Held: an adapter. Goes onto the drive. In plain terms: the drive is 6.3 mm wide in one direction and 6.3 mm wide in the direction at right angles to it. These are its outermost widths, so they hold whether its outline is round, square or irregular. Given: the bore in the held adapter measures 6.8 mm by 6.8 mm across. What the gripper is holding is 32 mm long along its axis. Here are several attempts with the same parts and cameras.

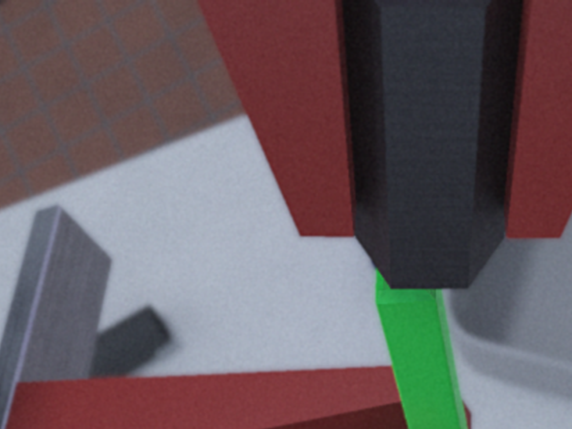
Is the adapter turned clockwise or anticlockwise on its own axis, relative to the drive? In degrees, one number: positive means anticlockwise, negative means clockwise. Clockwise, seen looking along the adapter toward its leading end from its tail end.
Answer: 0.0
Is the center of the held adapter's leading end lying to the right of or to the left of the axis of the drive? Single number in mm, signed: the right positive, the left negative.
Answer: 3.2
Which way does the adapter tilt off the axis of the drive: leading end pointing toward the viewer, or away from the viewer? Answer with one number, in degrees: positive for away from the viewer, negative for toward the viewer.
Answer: 1.6
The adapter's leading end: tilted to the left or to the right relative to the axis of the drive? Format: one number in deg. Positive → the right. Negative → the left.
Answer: -7.5
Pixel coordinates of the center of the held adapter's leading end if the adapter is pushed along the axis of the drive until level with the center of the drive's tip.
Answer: [435, 271]

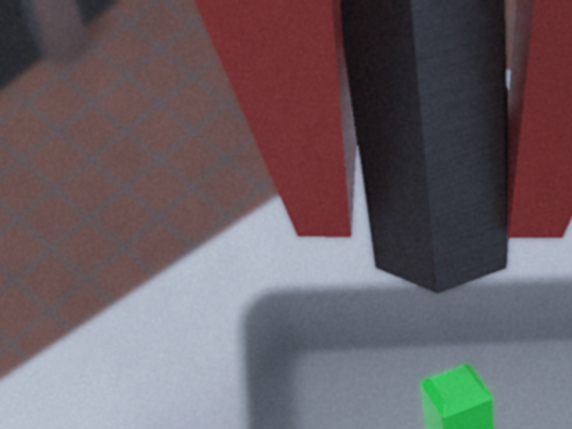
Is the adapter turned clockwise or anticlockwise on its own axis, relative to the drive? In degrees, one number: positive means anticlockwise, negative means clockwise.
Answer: 0.0
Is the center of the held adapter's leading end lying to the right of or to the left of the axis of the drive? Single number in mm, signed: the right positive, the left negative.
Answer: -0.1
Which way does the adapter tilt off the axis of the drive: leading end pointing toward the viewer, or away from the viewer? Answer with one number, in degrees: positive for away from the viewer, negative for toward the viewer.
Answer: -0.2
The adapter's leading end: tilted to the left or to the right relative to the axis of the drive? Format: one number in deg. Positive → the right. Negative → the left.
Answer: 0.0
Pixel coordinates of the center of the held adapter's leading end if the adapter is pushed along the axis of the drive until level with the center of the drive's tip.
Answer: [454, 384]

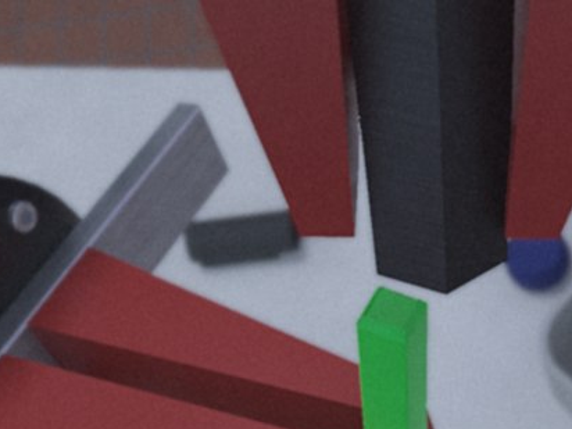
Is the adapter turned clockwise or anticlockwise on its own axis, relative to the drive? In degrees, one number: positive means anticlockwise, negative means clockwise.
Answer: 0.3
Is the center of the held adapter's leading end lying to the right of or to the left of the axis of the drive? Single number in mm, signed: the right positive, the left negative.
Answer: 4.8
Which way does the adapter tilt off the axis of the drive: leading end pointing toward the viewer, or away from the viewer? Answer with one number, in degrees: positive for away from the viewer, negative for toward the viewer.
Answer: -4.9
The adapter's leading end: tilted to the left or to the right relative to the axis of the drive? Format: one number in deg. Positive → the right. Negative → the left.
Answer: 2.6
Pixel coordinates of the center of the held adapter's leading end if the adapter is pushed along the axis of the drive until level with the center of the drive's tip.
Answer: [436, 328]

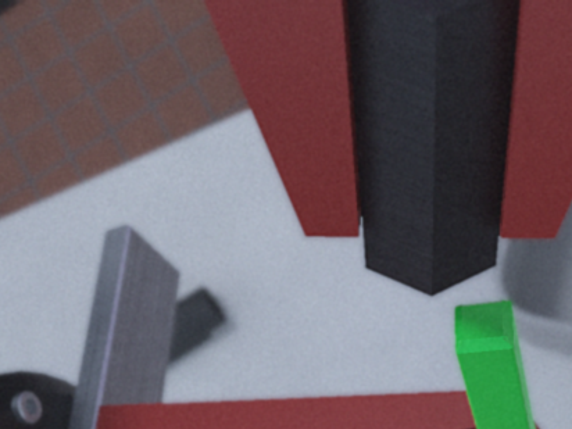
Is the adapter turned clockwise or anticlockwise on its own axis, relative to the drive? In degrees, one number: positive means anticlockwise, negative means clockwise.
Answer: -28.4
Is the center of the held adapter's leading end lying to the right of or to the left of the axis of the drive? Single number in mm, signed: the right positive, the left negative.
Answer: -3.2
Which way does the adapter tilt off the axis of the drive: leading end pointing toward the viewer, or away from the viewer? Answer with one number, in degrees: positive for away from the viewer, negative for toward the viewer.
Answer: -0.7
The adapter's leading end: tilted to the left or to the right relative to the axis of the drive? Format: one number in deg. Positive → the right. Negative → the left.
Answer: -10.8
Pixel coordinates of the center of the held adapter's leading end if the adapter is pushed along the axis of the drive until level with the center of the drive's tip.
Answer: [448, 307]

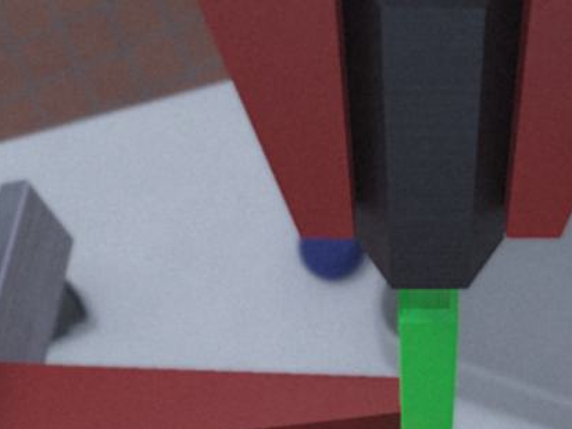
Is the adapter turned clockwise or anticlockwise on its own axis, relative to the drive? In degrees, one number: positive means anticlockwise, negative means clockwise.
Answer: 0.0
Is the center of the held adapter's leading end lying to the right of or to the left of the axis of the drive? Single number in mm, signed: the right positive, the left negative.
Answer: 0.0
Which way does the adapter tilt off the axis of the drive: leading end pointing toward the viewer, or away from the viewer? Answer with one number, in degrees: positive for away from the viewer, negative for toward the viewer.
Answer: 0.0
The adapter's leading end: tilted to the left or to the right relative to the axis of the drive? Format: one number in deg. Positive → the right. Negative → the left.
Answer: 0.0
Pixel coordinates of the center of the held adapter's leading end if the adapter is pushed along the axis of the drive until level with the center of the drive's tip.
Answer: [428, 292]

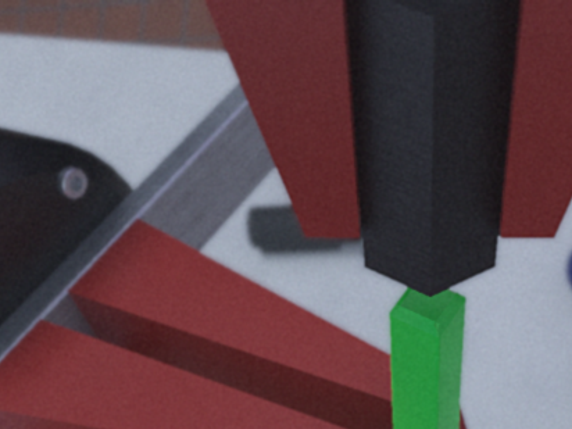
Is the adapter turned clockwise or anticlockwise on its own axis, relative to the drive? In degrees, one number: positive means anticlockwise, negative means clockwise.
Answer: 0.0
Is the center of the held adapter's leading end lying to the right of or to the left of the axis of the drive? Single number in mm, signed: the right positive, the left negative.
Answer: 0.1
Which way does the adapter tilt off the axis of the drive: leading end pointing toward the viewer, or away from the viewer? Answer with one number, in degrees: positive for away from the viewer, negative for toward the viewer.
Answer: 0.2
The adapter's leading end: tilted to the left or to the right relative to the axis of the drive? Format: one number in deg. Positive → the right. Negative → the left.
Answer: 0.0
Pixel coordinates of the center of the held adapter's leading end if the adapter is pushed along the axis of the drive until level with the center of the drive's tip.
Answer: [428, 300]

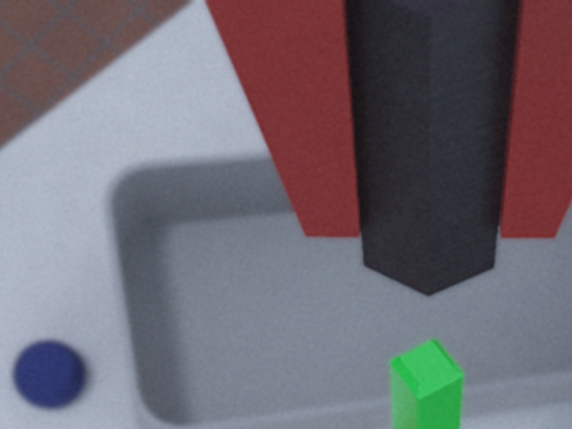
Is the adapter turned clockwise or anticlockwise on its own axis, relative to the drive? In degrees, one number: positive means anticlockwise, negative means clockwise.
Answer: -3.5
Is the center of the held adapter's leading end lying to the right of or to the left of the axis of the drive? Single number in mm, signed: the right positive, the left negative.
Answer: 0.2
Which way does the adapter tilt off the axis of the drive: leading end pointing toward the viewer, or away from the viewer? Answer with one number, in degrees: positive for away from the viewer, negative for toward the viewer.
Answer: 0.0
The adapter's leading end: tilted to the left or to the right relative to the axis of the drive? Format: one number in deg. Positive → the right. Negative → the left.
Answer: 0.0
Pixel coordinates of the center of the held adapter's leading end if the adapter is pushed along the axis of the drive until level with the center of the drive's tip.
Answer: [428, 351]

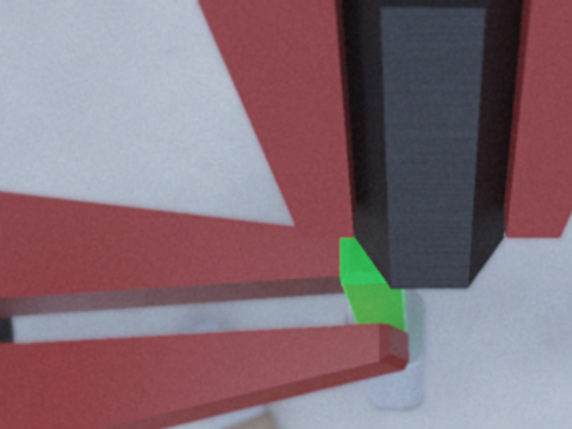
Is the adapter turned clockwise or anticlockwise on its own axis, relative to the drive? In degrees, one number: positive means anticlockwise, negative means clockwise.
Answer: -1.6
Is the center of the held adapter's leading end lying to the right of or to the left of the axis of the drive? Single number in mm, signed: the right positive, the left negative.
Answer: 5.9
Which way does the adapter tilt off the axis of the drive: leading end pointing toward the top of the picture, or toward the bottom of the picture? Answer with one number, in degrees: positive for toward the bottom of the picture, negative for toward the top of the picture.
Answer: 28.5
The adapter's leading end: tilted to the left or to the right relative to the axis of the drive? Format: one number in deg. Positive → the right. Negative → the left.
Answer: 0.2
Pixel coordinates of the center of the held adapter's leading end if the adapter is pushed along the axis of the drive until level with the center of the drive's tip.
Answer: [429, 247]
